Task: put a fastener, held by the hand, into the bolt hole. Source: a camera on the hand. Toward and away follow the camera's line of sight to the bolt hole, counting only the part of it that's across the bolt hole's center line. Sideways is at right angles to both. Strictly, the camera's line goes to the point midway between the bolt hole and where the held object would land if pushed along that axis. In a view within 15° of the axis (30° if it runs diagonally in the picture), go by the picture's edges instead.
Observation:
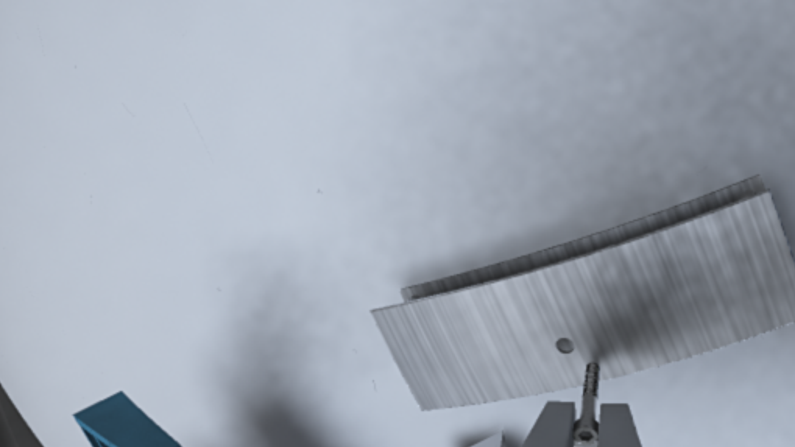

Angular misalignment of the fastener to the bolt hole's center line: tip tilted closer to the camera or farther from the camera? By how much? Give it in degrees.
farther, 3°

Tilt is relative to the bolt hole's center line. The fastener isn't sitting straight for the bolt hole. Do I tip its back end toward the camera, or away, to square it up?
Away

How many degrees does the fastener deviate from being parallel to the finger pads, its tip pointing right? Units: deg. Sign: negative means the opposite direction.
0

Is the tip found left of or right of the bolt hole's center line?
right

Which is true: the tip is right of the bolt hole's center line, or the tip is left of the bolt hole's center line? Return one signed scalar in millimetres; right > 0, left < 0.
9.7

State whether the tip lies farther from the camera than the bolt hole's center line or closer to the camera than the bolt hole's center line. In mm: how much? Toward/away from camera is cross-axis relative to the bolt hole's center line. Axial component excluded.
farther, 1.6 mm

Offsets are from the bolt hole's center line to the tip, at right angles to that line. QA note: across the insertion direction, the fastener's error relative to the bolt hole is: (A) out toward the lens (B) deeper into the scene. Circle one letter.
B
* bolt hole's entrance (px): (564, 345)
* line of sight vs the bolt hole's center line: 32°
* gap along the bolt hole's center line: 2.7 mm
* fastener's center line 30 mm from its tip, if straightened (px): (570, 429)
